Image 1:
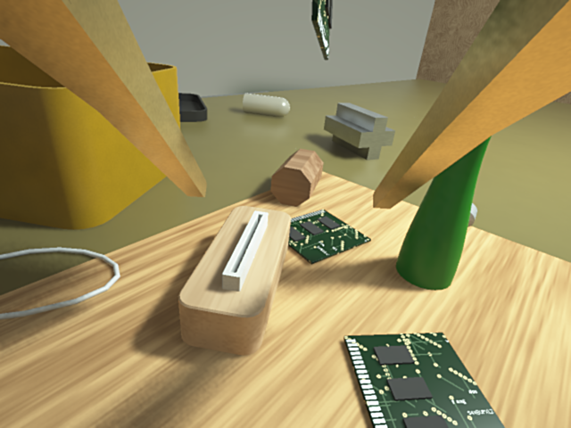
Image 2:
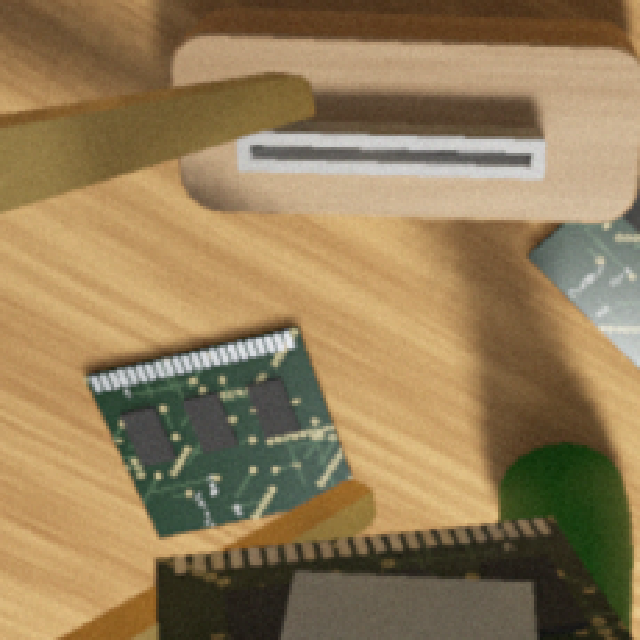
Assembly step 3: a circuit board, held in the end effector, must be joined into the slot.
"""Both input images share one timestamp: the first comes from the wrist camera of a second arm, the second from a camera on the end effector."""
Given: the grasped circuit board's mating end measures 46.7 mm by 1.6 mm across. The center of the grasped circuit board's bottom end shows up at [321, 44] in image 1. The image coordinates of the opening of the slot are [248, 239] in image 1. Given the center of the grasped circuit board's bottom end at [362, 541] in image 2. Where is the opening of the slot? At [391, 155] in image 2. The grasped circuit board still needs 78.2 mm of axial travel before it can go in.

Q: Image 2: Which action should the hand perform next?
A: Tilt the circuit board's rear end 14° left and 8° away from the camera, pivoting on its leading end. Roll it 2° counterclockwise, as seen from its rear end. Move the circuit board 4.5 mm left and 20.8 mm towards the camera. Then push it straight in.
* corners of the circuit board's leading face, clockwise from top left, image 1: [311, 21], [317, 21], [328, 59], [324, 59]
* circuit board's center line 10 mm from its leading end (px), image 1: [322, 10]
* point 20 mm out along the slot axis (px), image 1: [250, 197]
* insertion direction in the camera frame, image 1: [-0.09, 0.88, 0.48]
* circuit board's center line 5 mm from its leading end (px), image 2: [370, 563]
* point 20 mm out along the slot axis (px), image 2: [383, 197]
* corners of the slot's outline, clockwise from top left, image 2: [250, 145], [532, 153], [531, 166], [251, 158]
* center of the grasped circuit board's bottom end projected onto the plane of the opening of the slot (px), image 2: [399, 271]
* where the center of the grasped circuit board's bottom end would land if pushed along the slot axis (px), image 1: [297, 245]
